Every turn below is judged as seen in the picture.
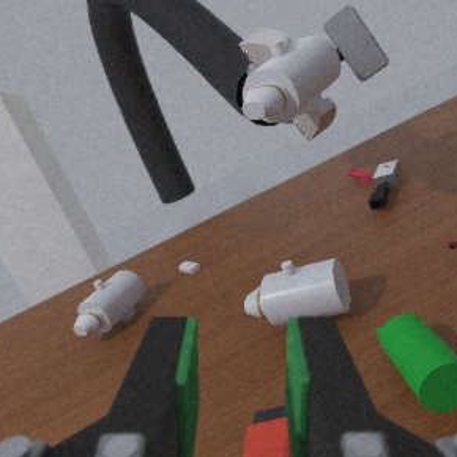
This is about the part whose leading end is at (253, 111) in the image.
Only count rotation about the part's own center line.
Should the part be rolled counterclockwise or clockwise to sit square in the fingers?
Counterclockwise
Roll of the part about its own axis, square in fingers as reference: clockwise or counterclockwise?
Clockwise
